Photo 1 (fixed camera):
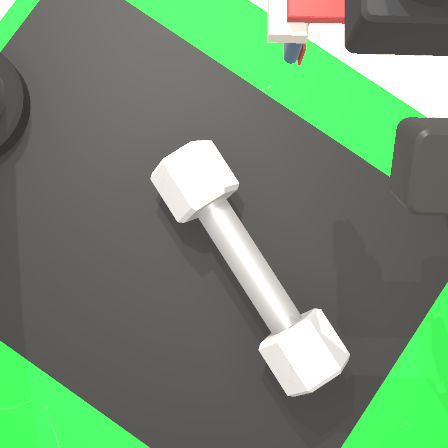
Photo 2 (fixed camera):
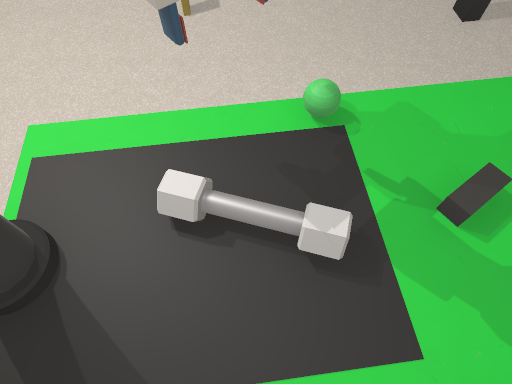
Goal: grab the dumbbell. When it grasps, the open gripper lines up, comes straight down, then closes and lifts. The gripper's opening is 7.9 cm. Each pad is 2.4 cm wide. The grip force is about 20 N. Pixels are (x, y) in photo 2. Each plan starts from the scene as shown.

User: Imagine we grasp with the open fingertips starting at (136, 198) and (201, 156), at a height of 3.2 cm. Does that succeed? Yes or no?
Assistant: No

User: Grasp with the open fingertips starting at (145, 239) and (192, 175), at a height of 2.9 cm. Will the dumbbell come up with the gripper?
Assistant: No
